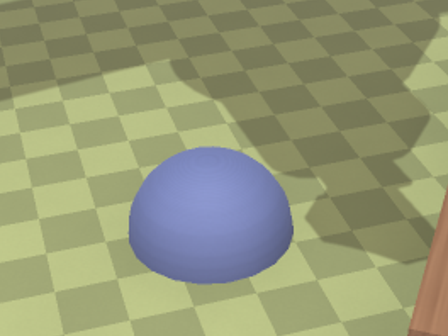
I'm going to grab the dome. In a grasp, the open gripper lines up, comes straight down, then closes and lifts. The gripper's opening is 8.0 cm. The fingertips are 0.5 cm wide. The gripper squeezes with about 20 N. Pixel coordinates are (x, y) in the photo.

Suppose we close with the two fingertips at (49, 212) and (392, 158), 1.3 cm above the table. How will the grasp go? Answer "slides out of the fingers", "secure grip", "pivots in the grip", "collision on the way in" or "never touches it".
slides out of the fingers
